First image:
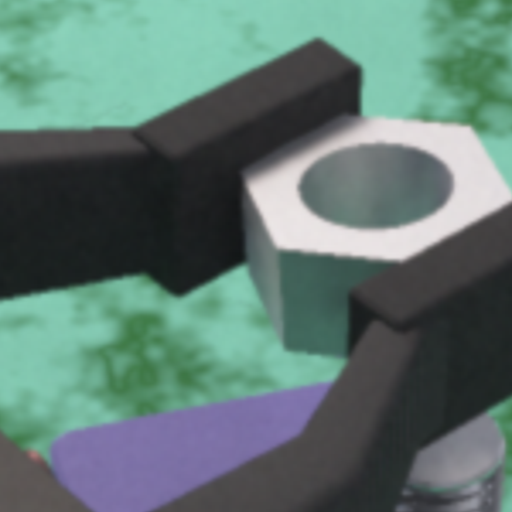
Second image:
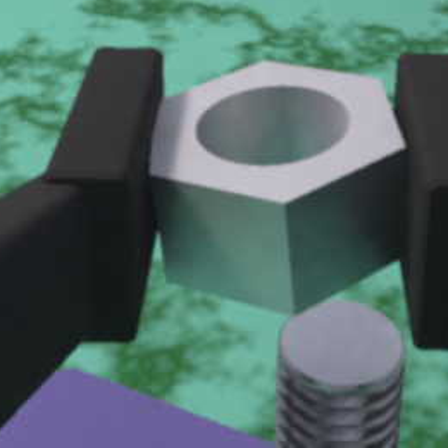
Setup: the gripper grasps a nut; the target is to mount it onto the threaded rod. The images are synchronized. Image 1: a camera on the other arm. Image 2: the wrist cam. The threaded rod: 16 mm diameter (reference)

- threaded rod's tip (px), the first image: [436, 437]
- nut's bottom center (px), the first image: [380, 290]
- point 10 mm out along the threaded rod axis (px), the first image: [440, 370]
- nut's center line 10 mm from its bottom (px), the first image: [377, 213]
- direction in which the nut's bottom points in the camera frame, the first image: [0.06, 0.77, 0.63]
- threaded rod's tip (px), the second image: [341, 340]
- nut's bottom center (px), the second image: [282, 228]
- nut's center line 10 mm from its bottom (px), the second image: [275, 151]
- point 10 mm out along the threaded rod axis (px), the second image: [345, 272]
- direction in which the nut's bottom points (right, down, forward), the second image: [0.08, 0.92, 0.38]
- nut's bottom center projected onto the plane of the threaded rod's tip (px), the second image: [279, 353]
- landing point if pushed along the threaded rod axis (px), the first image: [374, 412]
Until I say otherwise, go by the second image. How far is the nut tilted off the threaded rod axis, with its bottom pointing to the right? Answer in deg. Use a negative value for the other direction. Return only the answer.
+5
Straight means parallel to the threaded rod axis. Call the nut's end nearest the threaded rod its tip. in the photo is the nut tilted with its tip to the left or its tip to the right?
right
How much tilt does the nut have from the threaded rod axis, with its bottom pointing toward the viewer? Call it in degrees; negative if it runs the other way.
-1
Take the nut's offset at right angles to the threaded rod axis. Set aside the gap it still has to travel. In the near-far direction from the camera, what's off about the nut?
It's too near the camera.
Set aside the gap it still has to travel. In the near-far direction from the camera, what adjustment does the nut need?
Move it farther from the camera.
